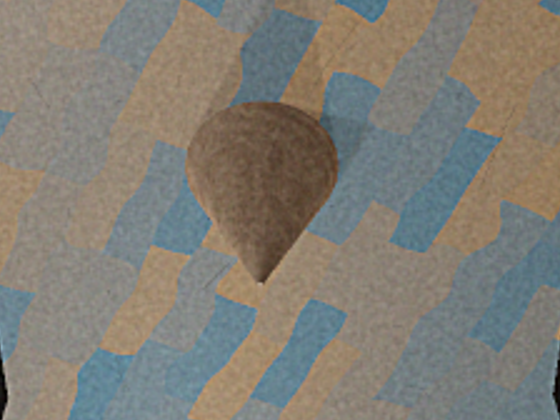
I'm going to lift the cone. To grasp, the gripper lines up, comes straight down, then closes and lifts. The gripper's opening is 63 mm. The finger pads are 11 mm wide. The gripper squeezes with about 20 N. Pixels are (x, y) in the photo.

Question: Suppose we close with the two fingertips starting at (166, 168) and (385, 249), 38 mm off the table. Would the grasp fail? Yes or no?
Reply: Yes
